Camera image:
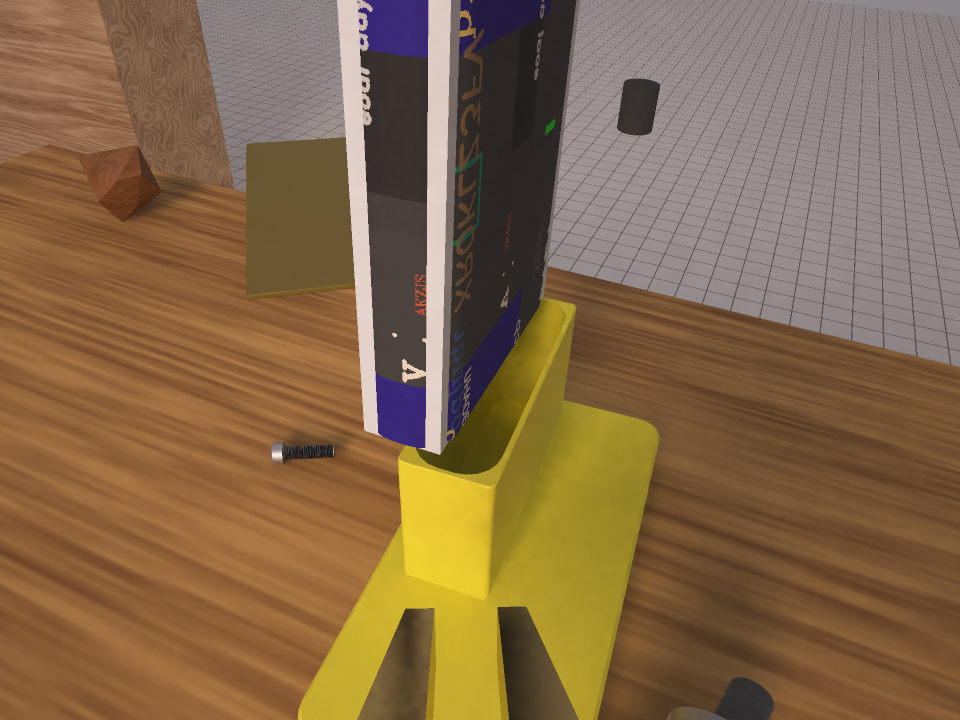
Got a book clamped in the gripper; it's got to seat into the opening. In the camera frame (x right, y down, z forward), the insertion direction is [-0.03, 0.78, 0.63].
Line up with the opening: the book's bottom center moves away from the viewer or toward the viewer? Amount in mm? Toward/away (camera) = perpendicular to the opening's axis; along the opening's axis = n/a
away, 1.9 mm
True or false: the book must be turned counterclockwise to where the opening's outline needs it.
True
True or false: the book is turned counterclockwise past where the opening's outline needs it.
False
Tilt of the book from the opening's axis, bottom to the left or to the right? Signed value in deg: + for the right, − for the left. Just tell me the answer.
-1.1
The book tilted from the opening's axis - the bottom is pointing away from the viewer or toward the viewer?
toward
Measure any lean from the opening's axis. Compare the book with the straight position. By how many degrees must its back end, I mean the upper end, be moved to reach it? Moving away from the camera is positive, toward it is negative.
-2.3°
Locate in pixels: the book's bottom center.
[466, 354]
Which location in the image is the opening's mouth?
[499, 371]
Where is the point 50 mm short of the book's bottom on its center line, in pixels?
[475, 169]
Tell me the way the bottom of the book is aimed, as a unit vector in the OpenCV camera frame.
[-0.05, 0.80, 0.60]
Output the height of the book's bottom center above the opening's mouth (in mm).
6.8 mm
